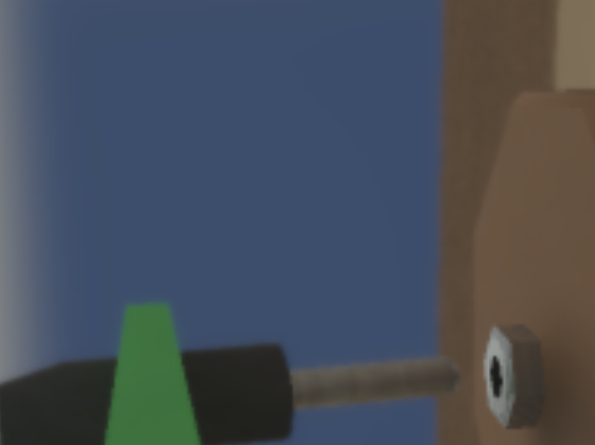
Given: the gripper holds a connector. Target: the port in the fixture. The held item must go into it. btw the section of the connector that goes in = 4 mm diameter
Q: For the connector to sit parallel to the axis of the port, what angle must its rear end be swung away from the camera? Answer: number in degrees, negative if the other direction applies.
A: +7
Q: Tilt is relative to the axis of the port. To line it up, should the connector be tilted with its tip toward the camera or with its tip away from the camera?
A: Tilt it 7° with its tip toward the camera.
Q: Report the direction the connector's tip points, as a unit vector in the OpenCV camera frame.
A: [0.99, -0.08, 0.11]
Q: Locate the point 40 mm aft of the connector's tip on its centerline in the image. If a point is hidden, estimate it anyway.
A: (62, 411)
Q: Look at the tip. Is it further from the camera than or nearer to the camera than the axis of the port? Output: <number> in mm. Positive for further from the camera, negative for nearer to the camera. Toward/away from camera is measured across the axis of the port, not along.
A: +1
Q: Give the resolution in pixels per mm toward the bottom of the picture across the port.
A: 9.9
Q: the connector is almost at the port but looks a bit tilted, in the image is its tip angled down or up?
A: its tip is angled up.
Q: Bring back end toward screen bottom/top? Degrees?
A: Toward screen top, 3°
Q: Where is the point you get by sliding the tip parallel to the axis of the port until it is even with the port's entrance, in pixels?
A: (494, 373)
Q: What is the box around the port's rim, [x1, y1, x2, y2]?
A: [490, 355, 502, 398]
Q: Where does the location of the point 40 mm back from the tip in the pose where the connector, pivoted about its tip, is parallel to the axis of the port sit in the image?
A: (61, 391)
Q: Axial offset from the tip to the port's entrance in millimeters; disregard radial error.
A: 4 mm
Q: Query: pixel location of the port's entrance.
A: (496, 376)
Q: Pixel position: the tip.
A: (454, 375)
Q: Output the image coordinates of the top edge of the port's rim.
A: (495, 355)
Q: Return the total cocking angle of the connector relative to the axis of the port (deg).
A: 8°
